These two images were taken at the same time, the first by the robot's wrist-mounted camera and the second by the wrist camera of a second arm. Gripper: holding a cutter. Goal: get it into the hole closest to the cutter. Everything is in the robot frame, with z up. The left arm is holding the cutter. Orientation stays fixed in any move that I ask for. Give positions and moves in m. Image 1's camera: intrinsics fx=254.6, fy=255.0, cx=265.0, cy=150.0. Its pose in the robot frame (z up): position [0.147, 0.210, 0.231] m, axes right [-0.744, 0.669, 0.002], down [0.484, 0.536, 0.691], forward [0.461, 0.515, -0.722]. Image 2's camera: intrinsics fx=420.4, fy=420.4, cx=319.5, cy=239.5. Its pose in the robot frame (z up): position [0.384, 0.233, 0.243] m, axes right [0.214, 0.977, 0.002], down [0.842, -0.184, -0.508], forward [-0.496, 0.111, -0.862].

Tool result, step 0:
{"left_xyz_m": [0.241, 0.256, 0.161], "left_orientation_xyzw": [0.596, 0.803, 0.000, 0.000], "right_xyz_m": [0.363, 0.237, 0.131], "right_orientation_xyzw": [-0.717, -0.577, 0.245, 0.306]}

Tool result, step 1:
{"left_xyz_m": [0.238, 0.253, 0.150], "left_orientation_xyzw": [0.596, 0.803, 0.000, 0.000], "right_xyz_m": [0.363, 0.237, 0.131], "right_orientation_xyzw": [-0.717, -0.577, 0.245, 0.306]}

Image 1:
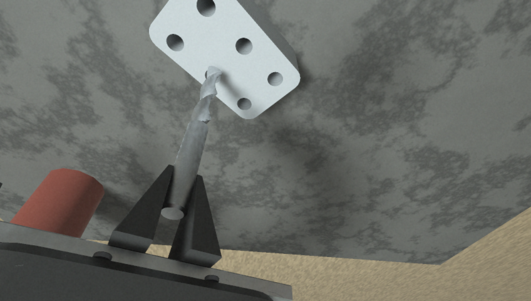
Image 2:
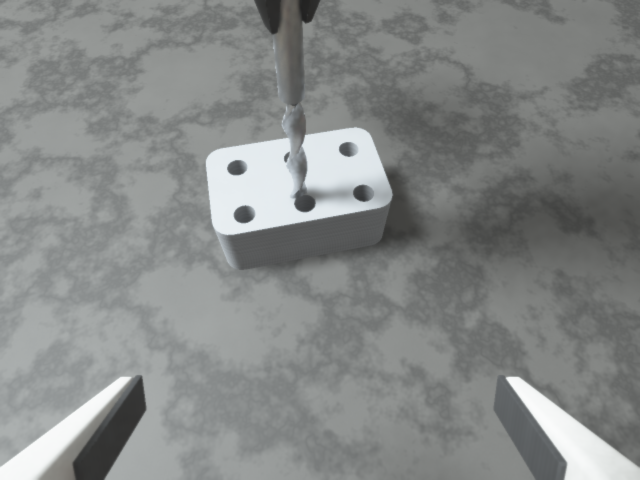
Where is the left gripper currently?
[0.238, 0.253, 0.150]
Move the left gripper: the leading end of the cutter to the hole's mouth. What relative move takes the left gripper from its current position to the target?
[0.006, 0.002, -0.002]
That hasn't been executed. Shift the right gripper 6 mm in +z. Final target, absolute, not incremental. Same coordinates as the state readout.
[0.363, 0.237, 0.137]
